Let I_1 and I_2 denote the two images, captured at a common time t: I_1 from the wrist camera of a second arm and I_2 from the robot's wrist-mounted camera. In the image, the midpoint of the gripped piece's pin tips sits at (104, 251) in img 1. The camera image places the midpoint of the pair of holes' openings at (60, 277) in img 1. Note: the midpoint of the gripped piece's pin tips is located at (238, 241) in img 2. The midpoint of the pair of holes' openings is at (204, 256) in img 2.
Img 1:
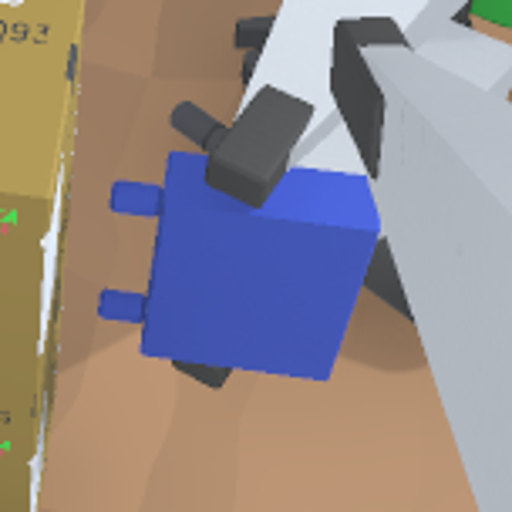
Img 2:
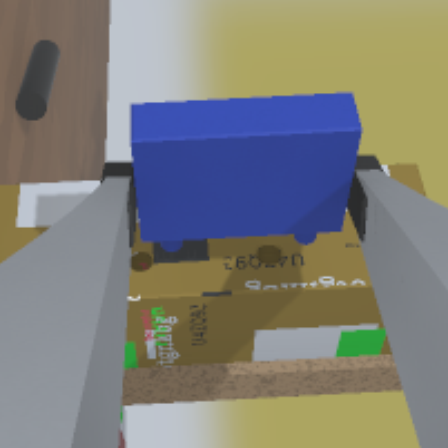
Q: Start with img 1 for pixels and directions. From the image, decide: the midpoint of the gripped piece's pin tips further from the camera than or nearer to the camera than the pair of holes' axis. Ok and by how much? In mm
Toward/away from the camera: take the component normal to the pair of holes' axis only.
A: 4.8 mm nearer

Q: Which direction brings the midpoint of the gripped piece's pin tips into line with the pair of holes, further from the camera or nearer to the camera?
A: Further

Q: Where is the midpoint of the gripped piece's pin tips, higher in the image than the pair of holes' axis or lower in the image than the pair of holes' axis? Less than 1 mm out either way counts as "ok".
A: Higher

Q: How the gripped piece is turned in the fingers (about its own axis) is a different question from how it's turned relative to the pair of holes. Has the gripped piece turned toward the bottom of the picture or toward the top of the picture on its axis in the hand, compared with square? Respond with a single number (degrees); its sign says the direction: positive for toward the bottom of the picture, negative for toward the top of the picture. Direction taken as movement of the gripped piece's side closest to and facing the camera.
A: 2

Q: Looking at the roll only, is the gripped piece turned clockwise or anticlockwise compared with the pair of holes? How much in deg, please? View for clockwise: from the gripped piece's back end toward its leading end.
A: 0 deg
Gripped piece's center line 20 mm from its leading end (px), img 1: (251, 271)
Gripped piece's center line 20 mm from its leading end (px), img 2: (241, 172)
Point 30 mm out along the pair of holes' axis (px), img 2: (203, 153)
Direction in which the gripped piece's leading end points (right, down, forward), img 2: [0.03, 0.62, 0.79]
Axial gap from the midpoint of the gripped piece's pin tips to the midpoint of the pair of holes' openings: 5.8 mm
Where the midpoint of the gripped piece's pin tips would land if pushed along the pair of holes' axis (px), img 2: (237, 258)
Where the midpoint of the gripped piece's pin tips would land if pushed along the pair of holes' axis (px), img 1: (62, 246)
